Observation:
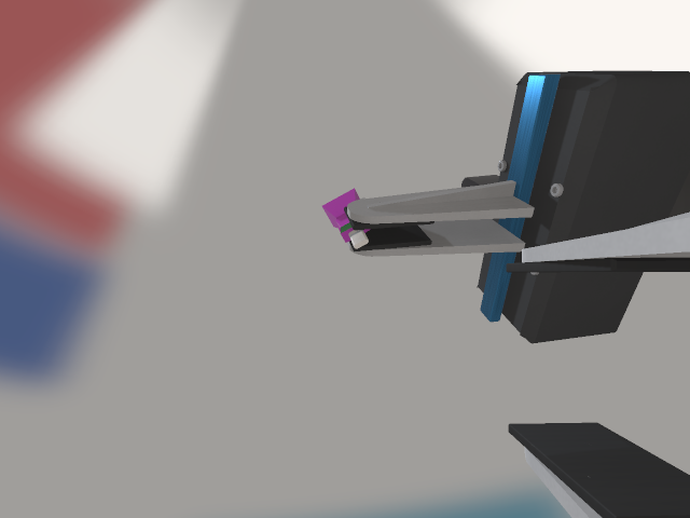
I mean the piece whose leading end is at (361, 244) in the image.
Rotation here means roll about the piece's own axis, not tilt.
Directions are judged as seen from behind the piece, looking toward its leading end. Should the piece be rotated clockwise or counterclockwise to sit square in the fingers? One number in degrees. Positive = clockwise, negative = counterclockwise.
-26
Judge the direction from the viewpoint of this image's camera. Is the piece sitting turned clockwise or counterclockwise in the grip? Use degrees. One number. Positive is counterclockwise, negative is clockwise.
26
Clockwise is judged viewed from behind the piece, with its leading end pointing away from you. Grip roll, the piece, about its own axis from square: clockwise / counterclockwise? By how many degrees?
Clockwise, 26°
